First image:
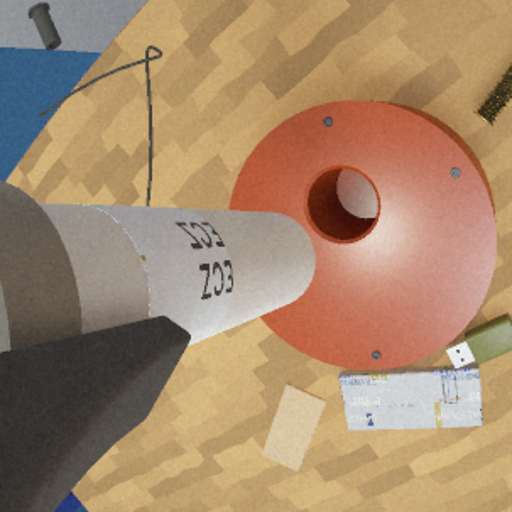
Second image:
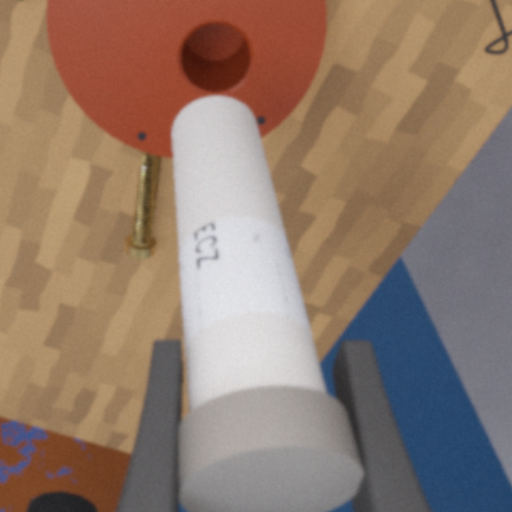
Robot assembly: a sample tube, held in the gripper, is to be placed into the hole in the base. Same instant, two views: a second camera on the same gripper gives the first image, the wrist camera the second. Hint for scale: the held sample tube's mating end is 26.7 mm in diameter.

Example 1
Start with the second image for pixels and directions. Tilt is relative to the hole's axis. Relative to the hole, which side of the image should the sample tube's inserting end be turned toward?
Right
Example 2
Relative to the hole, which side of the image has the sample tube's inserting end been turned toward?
Left
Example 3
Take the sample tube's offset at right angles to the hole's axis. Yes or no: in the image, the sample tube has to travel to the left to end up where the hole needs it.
No
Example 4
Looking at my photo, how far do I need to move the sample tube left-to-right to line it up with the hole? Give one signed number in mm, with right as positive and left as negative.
+1.3 mm
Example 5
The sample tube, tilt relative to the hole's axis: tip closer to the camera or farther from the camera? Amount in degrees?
11° closer
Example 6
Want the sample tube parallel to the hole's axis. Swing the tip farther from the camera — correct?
Yes
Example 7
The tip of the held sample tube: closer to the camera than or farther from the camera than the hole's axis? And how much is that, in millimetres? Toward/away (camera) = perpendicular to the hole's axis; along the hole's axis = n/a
1.5 mm closer
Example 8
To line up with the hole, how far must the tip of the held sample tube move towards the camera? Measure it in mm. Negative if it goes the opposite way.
-1.5
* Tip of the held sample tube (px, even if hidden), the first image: (271, 259)
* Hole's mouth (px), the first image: (341, 205)
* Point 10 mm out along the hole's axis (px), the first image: (334, 209)
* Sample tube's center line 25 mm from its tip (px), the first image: (233, 266)
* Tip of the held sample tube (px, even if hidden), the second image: (214, 131)
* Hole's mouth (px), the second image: (215, 60)
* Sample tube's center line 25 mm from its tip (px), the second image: (222, 182)
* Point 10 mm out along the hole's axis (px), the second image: (216, 67)
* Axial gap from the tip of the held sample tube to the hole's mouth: 78.7 mm
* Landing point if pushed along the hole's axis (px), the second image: (212, 56)
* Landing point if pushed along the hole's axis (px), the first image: (342, 209)
